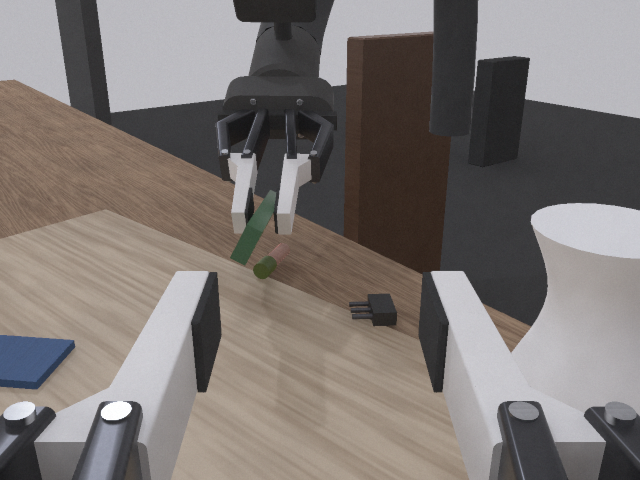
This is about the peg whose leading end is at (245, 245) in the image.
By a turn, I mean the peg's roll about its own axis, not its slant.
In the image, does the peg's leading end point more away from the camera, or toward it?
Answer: toward
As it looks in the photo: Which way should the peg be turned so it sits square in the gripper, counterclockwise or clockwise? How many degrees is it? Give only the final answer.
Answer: counterclockwise, 27 deg
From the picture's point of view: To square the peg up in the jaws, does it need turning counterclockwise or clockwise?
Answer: counterclockwise
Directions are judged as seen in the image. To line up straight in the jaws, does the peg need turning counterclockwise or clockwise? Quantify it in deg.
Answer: counterclockwise, 27 deg
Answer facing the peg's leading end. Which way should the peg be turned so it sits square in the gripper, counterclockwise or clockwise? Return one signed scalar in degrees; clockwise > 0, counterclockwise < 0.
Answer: -27
